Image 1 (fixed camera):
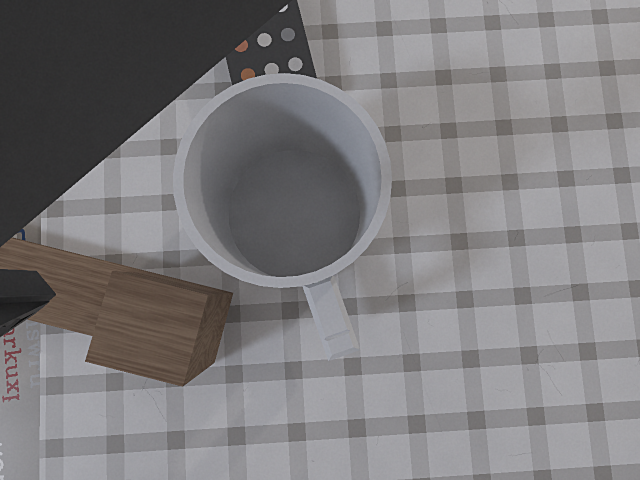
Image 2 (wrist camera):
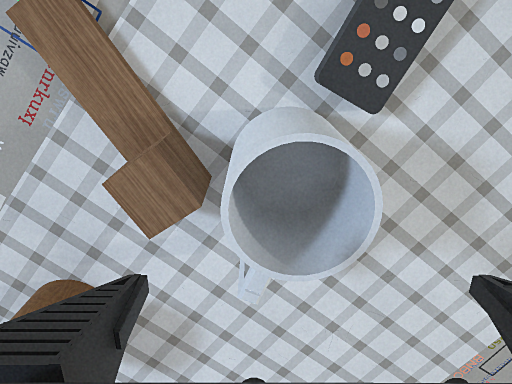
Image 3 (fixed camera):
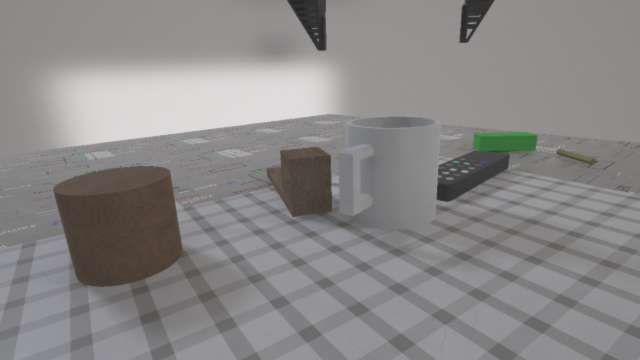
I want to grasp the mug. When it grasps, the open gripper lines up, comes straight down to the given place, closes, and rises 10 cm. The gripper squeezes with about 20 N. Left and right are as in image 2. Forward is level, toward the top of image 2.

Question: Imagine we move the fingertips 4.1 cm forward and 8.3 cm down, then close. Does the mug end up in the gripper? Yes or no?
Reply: No

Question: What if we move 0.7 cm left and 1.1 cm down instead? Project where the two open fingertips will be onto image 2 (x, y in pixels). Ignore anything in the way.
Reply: (136, 263) and (432, 264)

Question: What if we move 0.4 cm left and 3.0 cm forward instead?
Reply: (122, 192) and (476, 193)

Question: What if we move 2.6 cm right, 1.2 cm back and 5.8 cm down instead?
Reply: (239, 231) and (453, 231)

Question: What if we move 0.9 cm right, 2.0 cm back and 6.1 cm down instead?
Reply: (205, 244) and (412, 244)
